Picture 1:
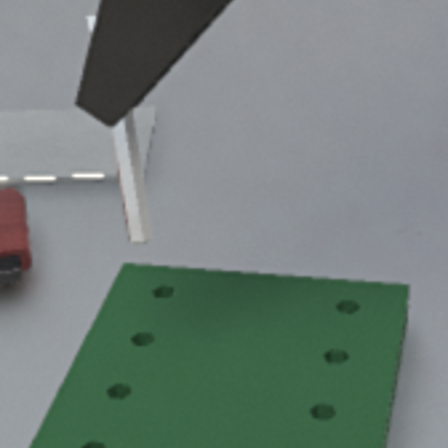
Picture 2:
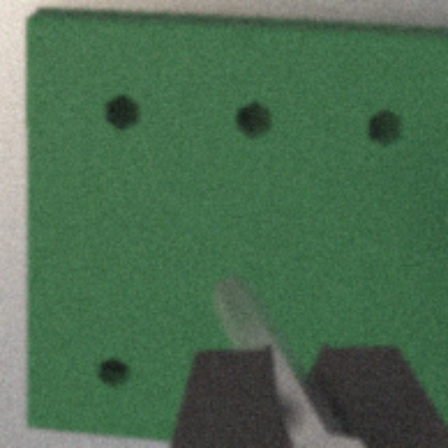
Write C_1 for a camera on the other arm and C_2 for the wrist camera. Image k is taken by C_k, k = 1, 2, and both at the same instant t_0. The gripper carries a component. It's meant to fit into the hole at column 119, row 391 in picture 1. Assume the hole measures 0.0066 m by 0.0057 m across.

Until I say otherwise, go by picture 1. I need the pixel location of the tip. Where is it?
(141, 240)

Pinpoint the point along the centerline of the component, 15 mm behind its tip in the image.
(130, 174)

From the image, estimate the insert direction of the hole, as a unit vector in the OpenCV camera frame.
[0.07, 0.82, 0.57]

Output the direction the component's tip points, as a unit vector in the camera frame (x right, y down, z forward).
[0.14, 0.92, 0.37]

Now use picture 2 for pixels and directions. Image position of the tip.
(232, 293)

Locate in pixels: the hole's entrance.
(254, 120)

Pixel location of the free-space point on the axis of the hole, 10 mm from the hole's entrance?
(254, 138)

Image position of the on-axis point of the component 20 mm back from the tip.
(264, 353)

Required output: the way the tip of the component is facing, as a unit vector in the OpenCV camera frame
[0.02, -0.15, 0.99]

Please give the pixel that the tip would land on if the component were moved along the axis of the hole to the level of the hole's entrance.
(238, 176)

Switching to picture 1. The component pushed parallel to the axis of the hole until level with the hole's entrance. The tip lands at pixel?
(156, 400)

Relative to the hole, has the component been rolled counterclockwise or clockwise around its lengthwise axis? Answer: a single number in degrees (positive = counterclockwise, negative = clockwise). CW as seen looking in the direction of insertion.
0

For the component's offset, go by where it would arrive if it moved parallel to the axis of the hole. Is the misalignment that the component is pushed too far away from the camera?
No

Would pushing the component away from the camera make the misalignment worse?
No

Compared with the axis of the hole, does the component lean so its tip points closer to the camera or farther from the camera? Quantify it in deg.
13° closer

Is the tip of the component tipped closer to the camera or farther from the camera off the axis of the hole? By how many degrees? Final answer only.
13° closer

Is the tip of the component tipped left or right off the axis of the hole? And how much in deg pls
3° right

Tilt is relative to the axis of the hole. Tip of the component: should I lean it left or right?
Left.

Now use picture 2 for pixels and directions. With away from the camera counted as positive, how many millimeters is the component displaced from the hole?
10 mm

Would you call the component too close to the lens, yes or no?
No
